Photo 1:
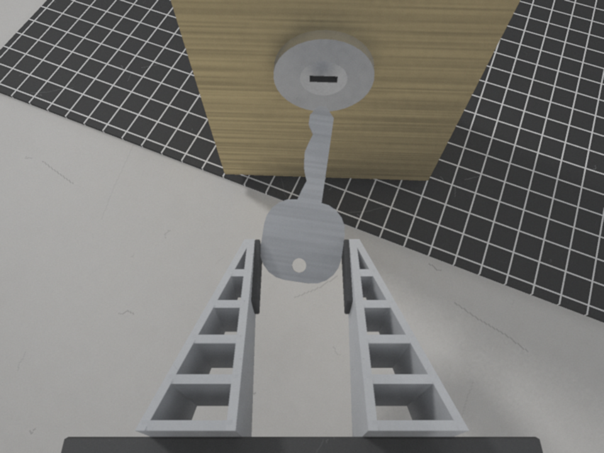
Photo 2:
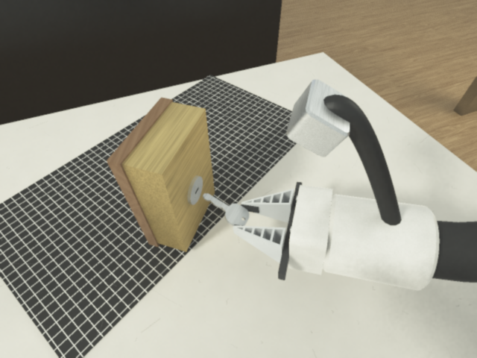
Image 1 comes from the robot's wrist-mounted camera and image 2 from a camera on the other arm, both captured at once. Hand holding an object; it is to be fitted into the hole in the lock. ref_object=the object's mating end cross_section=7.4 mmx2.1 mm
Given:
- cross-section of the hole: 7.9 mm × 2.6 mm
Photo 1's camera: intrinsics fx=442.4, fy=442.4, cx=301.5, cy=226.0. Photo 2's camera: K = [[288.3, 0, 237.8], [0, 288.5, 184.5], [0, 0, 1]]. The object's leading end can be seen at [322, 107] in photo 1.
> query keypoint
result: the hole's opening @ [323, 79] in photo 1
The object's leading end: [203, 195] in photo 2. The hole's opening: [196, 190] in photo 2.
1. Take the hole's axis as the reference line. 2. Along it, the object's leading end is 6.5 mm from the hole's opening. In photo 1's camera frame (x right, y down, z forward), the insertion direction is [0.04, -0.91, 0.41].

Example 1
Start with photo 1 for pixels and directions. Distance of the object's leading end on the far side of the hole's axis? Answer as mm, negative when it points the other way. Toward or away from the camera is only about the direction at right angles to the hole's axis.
4.3
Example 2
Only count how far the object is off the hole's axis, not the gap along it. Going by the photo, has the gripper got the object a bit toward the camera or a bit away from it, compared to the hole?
A bit away from the camera, 4.3 mm.
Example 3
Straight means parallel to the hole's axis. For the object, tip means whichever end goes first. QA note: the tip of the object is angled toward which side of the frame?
Right
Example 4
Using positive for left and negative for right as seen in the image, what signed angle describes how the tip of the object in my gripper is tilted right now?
-7°
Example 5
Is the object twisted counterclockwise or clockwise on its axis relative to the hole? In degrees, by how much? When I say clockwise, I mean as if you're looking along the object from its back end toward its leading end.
0 degrees
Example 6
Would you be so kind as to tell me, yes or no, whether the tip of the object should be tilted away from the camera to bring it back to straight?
Yes
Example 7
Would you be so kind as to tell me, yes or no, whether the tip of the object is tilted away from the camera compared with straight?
No
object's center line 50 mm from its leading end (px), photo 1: [296, 280]
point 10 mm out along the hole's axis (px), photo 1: [322, 107]
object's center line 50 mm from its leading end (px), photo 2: [246, 221]
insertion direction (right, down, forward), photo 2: [-0.95, -0.24, 0.20]
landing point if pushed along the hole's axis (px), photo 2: [197, 193]
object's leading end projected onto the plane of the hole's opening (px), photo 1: [322, 89]
